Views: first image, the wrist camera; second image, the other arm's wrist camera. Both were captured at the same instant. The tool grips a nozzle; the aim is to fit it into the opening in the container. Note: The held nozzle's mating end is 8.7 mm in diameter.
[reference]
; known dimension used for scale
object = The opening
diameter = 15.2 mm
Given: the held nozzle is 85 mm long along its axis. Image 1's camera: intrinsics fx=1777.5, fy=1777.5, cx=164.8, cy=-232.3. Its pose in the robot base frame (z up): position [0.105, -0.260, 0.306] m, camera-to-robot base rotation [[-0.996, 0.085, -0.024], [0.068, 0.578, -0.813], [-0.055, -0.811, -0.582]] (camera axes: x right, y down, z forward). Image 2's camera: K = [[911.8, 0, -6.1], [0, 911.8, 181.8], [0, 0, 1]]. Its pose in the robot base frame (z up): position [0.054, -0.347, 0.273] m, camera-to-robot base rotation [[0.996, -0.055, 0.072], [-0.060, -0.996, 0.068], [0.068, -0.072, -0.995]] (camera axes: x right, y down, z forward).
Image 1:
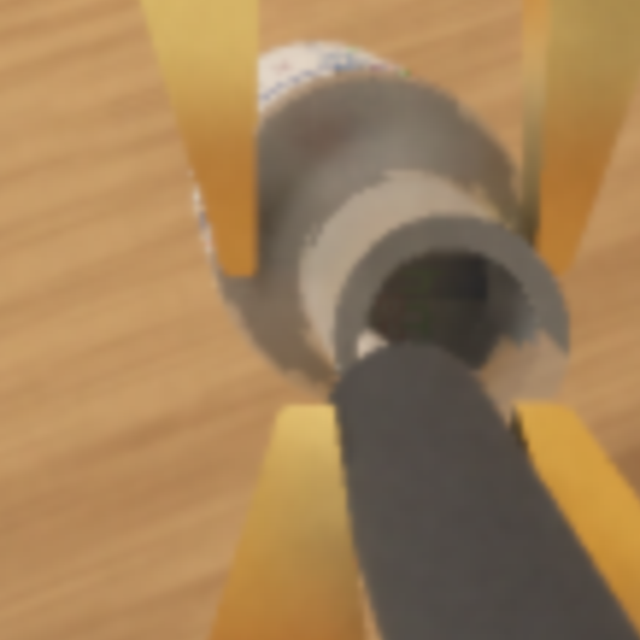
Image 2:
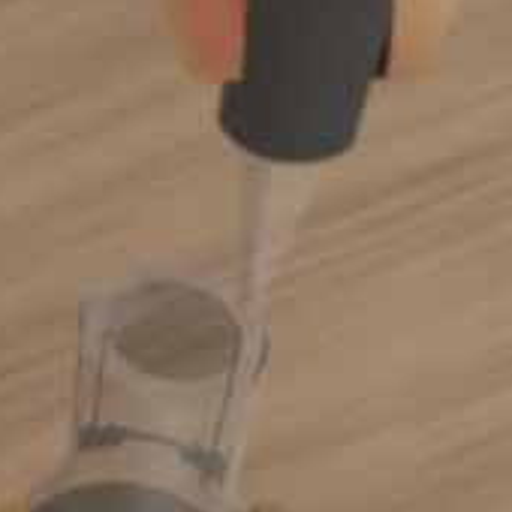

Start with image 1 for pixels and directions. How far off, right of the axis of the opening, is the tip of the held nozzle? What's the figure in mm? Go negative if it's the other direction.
-7.7

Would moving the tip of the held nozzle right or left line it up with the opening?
Right

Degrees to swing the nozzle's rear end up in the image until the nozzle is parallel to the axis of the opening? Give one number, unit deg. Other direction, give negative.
3
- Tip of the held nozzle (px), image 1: (369, 342)
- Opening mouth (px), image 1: (451, 335)
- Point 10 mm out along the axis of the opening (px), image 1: (472, 361)
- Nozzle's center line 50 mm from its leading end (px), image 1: (474, 575)
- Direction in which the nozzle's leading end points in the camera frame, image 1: [-0.01, 0.05, 1.00]
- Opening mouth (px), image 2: (172, 328)
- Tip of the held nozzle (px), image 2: (245, 310)
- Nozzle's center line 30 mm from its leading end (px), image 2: (298, 64)
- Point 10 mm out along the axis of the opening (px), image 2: (183, 261)
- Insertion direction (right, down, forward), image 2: [0.00, 0.80, 0.60]
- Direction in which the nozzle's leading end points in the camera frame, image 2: [-0.01, 0.83, 0.56]
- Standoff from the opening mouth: 2.9 mm
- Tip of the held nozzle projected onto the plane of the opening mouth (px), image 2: (241, 328)
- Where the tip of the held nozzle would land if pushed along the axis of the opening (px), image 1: (364, 335)

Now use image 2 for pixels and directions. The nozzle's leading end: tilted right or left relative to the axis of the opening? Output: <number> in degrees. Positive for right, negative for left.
1
